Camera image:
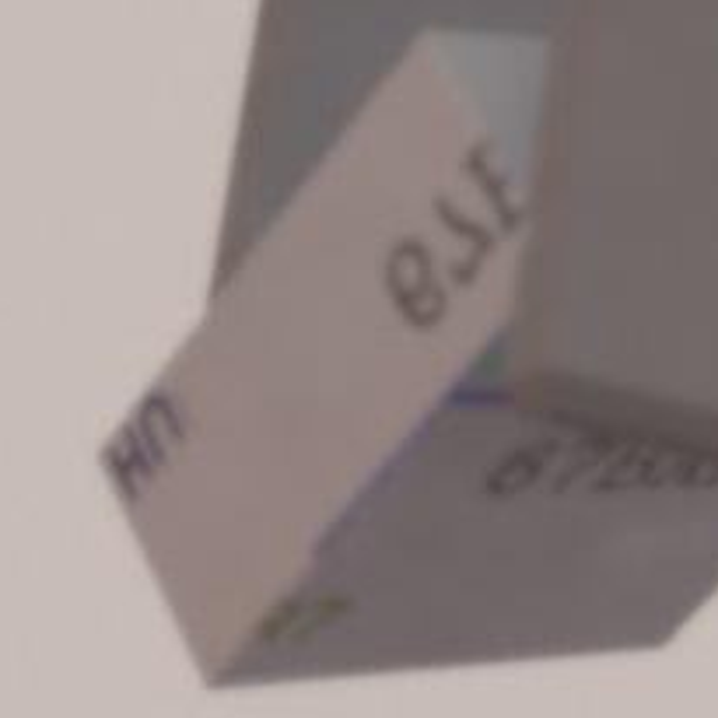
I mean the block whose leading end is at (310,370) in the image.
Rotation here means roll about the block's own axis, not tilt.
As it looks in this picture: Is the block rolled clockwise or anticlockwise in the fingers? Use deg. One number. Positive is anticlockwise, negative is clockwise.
+28
